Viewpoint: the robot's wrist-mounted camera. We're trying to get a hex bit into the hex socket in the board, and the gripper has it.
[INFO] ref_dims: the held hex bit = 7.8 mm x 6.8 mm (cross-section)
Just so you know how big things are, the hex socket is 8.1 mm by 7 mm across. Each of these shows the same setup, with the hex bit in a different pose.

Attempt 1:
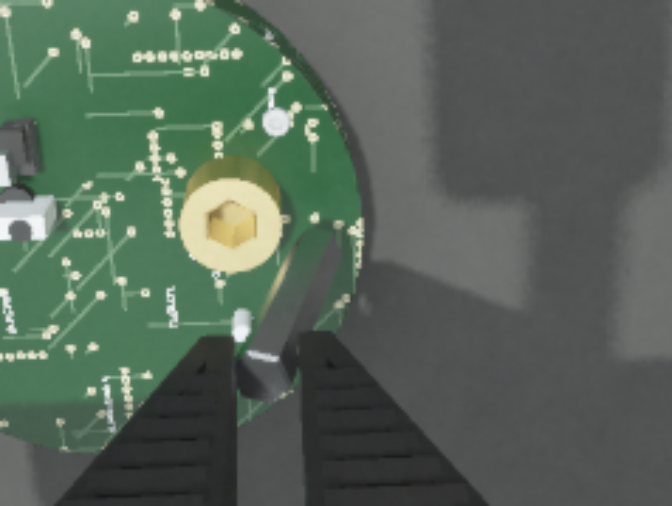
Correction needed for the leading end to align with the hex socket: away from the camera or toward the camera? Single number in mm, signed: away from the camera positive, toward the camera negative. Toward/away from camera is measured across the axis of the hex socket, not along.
-3.4

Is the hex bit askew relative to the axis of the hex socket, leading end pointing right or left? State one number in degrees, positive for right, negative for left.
+13

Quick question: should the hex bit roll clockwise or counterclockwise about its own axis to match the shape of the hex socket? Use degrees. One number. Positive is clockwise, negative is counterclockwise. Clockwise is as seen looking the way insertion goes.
+22

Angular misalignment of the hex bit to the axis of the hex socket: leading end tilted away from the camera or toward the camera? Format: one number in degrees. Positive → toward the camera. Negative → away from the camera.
0

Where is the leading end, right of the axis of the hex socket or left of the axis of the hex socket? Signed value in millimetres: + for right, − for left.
+13.3

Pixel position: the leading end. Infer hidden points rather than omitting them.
(318, 248)

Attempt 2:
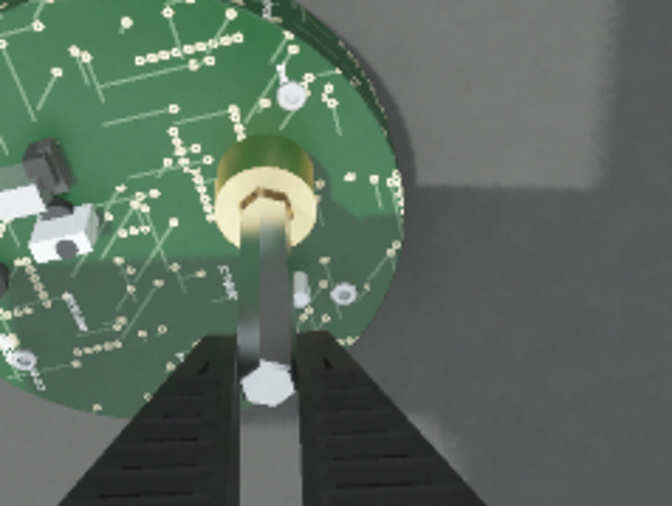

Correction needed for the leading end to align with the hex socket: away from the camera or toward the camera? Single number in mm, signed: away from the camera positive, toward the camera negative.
0.0

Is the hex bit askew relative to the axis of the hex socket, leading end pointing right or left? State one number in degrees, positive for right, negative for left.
0

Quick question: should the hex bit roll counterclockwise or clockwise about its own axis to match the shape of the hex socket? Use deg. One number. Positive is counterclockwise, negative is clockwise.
0

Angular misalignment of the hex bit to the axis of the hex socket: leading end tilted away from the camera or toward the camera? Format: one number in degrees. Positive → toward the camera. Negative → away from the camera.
0

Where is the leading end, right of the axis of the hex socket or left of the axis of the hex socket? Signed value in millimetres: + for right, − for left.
0.0

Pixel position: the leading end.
(265, 216)

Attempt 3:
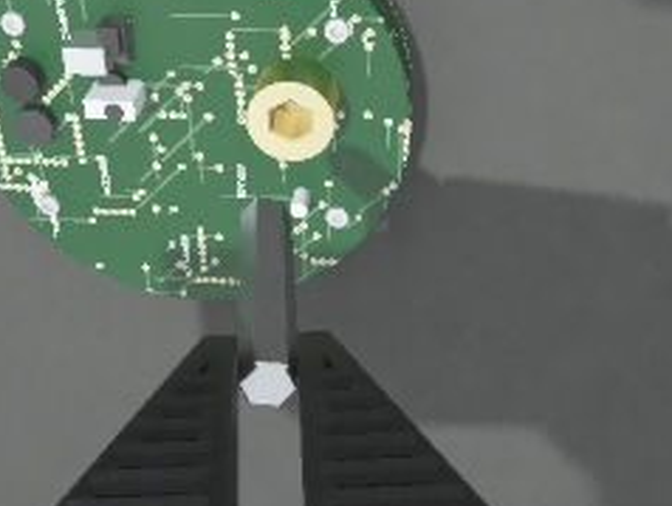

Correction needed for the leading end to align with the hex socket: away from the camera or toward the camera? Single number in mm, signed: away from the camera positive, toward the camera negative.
0.0

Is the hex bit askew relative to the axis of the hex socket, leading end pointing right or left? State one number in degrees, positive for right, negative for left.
-8

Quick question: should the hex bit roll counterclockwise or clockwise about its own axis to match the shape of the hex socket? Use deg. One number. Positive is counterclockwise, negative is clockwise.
-20

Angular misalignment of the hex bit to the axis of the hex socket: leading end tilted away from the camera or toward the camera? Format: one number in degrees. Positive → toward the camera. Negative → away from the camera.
-2

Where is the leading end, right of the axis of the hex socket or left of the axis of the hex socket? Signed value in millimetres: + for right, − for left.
0.0

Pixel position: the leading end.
(266, 215)

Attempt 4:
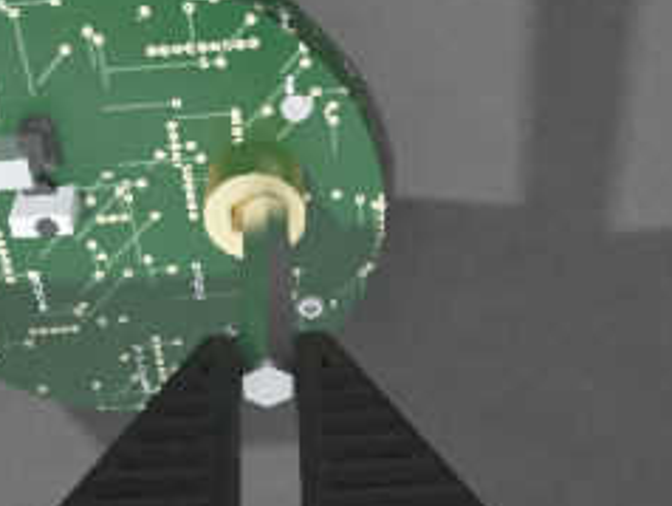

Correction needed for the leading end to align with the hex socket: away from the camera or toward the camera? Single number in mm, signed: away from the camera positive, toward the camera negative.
+1.5

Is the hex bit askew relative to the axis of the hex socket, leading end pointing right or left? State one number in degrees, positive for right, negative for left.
+1

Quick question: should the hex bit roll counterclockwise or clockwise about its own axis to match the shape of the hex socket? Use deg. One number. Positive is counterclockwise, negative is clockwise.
+4

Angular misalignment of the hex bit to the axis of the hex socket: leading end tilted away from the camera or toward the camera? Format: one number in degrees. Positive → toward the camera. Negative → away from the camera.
0

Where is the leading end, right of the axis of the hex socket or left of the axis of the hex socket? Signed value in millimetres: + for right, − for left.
+1.7

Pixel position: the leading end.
(266, 215)

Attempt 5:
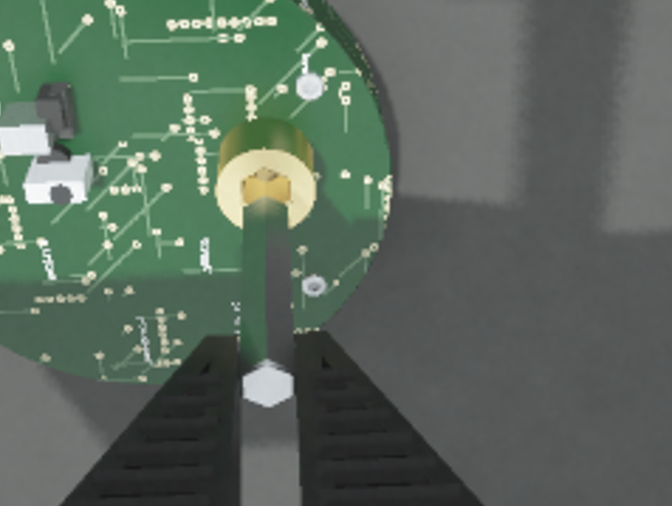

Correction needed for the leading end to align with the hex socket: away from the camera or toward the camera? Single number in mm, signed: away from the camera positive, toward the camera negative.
0.0

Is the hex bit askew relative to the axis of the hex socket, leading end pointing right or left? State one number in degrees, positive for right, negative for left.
0

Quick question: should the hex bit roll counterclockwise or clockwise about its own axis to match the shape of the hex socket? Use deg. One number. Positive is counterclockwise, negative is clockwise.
0

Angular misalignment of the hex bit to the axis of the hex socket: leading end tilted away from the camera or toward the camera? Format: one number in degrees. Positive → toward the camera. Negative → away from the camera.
0

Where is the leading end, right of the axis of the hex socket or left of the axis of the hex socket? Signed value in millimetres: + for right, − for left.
0.0

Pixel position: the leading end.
(266, 215)

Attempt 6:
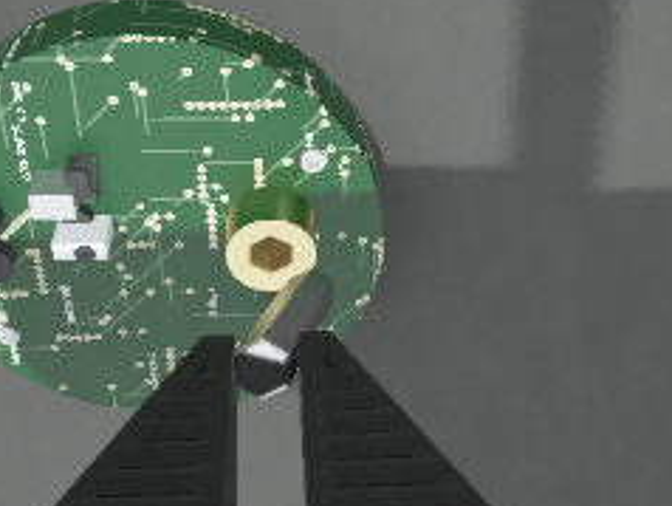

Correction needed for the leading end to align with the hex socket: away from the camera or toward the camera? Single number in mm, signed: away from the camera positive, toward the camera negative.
+6.3

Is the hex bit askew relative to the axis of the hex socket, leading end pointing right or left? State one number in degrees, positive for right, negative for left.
+11

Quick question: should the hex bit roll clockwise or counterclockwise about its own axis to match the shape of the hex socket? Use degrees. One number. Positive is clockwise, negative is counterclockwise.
+1

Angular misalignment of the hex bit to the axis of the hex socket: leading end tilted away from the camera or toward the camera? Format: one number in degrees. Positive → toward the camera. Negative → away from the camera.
-25

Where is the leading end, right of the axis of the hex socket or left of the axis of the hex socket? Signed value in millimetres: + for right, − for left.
+6.5

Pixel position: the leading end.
(312, 290)

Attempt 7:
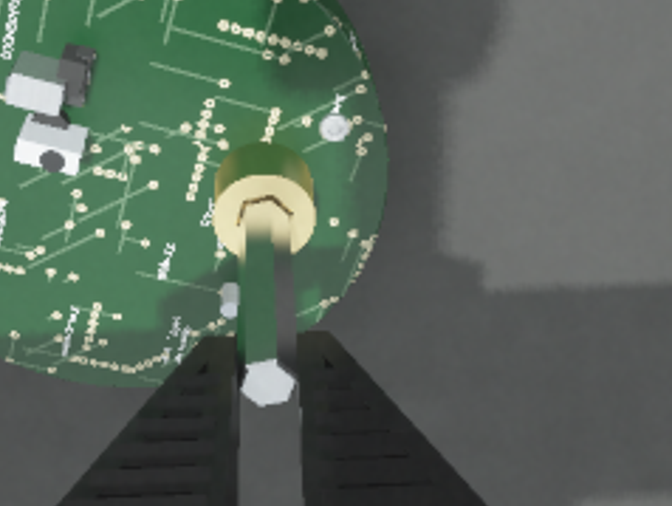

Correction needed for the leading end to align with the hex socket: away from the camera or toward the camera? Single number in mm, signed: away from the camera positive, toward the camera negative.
-0.1

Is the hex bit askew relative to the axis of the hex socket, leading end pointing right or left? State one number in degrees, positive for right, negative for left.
0

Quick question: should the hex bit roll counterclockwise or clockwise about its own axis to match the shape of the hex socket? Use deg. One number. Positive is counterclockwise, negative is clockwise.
0

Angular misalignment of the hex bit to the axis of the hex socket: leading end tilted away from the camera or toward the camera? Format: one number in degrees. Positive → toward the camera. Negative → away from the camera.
0

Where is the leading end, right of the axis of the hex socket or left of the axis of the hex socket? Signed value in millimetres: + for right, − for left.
0.0

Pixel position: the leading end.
(264, 220)

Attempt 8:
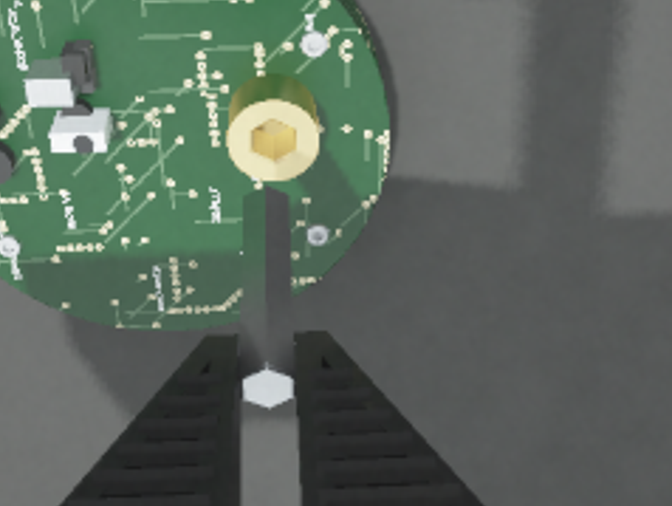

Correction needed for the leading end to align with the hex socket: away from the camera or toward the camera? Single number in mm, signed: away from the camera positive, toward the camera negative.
+1.5

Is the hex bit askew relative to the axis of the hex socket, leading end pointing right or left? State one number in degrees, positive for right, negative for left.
0

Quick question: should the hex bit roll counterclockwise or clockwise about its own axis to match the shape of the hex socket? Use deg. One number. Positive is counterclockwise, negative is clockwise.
0

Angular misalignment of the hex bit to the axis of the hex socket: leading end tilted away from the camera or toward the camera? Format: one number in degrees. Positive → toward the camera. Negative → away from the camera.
+4

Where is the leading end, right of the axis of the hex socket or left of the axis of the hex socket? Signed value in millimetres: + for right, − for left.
-1.2

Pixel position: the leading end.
(266, 204)
